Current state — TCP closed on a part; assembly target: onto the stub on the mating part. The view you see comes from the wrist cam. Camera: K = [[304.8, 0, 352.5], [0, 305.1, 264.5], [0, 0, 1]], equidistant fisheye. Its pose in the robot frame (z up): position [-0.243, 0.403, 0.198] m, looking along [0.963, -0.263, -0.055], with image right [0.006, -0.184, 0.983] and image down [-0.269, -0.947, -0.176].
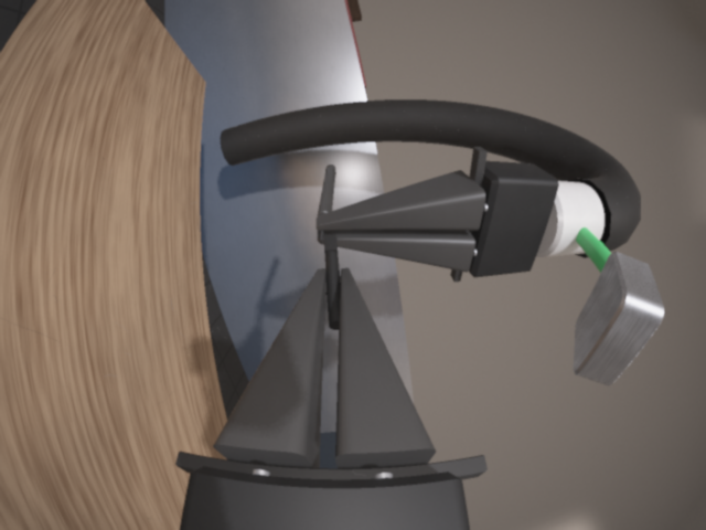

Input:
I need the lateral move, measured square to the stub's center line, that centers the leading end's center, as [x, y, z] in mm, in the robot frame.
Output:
[0.7, -1.0, -6.0]

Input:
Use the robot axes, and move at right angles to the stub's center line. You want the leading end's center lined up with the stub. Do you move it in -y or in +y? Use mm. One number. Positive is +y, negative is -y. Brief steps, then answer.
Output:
Move right ≈ -5.3 mm, along [0.07, -0.30, 0.95]
Move away from the camera ≈ 3.0 mm, along [0.37, -0.88, -0.31]
y: -5.3 × -0.3 + 3.0 × -0.88 = -1.1 mm
=> -1.1

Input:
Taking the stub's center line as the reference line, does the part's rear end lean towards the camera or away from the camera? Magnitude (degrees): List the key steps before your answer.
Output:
If it were straight, the part would be seen about 33° from end-on
It's seen about 47° from end-on
Its rear end leans 47 - 33 = 14° away from the camera, so its leading end points towards the camera
=> Away, 14°

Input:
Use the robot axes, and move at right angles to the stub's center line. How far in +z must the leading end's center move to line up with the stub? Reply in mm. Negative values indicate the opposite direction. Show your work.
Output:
Move right ≈ -5.3 mm, along [0.07, -0.30, 0.95]
Move away from the camera ≈ 3.0 mm, along [0.37, -0.88, -0.31]
z: -5.3 × 0.95 + 3.0 × -0.31 = -6.0 mm
=> -6.0

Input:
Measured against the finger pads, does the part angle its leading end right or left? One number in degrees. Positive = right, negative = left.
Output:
-4

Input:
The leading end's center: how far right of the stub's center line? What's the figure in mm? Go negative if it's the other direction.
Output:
5.3

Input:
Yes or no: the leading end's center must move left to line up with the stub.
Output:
Yes

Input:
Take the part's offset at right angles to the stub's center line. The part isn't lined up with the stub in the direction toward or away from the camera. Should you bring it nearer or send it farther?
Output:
Farther

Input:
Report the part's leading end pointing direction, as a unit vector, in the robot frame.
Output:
[0.80, 0.60, 0.01]

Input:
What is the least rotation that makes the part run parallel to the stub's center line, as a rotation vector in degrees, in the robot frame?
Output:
[2, -2, -15]

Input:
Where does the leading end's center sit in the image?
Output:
x=330, y=241

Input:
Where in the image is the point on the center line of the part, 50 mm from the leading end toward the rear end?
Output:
x=336, y=319

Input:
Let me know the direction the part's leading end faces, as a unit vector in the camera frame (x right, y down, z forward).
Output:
[-0.10, -0.78, 0.61]

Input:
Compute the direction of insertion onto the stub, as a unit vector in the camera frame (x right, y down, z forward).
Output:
[-0.01, -0.61, 0.79]

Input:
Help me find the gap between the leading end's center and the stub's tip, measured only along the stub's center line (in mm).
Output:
4.3 mm

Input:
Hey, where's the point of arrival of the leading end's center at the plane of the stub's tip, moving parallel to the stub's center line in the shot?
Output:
x=330, y=237

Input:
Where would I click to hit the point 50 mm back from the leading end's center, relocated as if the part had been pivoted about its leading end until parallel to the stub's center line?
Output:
x=325, y=303
